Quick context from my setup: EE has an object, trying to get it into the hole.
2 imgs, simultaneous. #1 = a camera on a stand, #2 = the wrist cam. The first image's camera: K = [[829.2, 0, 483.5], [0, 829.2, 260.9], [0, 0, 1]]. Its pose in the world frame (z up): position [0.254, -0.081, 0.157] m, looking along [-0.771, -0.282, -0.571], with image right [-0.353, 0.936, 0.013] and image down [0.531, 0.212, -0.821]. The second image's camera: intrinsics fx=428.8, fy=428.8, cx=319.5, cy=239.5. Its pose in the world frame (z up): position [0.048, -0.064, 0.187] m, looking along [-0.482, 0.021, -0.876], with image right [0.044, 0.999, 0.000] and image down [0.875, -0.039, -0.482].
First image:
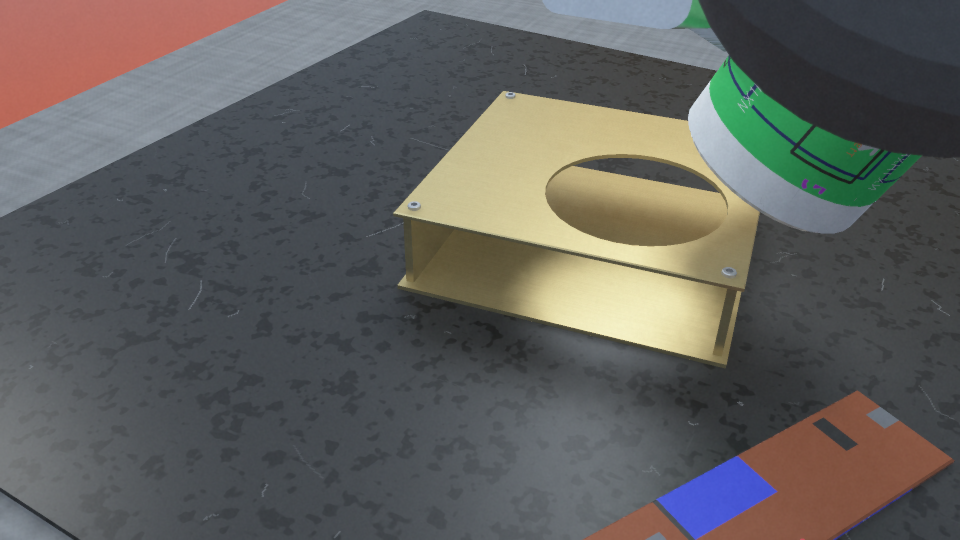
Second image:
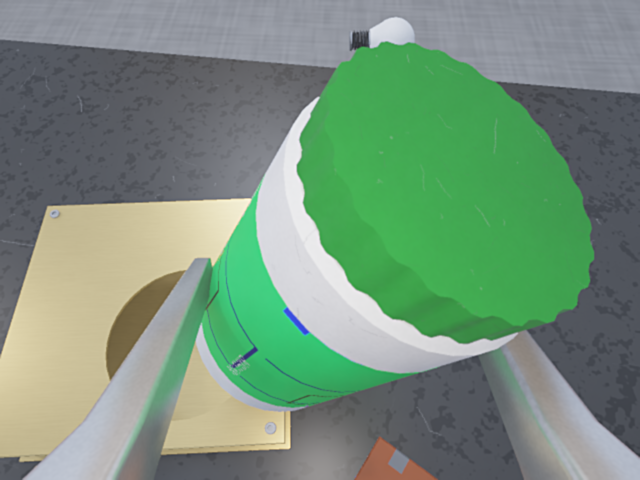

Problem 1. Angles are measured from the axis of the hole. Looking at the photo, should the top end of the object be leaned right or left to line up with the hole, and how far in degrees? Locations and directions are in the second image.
Left, 25°
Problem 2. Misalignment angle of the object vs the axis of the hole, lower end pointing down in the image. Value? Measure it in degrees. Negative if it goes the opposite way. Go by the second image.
0
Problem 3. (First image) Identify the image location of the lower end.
(768, 165)
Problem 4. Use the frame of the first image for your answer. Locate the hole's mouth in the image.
(635, 196)
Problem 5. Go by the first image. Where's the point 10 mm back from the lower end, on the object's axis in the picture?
(788, 142)
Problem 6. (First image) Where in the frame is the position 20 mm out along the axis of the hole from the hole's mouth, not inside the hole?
(642, 145)
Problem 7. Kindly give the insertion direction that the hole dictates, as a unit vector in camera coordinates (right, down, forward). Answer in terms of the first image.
[-0.01, 0.82, 0.57]
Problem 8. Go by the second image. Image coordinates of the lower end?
(278, 323)
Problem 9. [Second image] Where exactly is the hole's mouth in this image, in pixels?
(183, 338)
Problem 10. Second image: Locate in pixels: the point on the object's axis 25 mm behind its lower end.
(303, 302)
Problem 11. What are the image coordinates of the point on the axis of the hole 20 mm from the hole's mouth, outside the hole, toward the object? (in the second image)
(169, 323)
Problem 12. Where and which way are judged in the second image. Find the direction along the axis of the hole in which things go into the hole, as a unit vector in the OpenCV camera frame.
[0.00, 0.48, 0.88]
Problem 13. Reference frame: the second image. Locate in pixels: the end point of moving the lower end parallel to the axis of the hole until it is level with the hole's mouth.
(282, 339)
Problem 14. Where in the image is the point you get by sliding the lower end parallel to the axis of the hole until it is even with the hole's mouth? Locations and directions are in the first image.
(755, 222)
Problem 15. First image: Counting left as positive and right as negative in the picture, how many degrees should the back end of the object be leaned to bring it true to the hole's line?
24°
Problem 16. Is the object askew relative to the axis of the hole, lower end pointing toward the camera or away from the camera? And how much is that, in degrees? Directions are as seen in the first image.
Away, 3 deg
